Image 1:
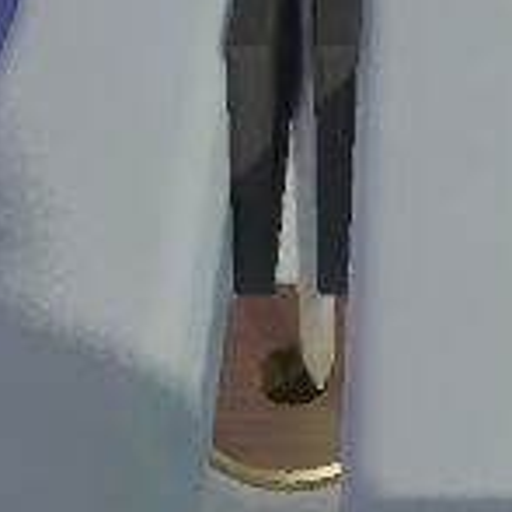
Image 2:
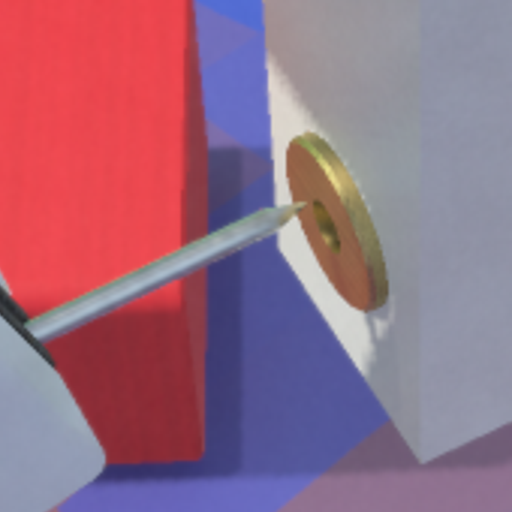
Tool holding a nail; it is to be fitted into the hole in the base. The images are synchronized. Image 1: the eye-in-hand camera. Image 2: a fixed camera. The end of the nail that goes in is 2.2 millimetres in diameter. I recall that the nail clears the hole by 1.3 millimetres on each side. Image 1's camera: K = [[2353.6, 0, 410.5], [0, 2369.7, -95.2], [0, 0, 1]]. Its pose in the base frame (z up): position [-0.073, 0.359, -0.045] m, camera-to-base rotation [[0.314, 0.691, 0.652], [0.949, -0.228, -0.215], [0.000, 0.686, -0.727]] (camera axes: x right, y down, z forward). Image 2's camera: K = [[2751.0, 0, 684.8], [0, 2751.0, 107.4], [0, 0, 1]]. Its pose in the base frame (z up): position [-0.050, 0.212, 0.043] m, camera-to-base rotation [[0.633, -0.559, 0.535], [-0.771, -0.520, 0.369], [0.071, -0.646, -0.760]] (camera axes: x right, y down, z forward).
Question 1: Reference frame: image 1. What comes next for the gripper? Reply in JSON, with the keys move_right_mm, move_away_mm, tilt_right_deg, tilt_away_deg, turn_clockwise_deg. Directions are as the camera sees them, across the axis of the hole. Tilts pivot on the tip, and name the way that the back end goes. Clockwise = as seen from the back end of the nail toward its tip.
{"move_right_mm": -1.7, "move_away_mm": 1.8, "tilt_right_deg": 0, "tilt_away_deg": -5, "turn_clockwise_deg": 0}
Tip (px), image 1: (319, 388)
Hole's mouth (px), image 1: (292, 374)
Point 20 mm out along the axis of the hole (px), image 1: (281, 174)
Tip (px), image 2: (305, 203)
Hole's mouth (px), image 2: (326, 227)
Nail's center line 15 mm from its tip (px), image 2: (137, 284)
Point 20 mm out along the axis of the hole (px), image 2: (99, 324)
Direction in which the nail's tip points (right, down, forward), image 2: [0.85, -0.42, 0.33]
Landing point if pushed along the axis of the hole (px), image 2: (315, 199)
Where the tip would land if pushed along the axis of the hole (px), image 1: (319, 396)
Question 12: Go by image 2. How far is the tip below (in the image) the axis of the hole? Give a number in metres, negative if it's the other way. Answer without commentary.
-0.002
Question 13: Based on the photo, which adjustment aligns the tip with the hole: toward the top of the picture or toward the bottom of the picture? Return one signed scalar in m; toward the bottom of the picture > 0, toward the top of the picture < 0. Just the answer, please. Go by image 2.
0.002
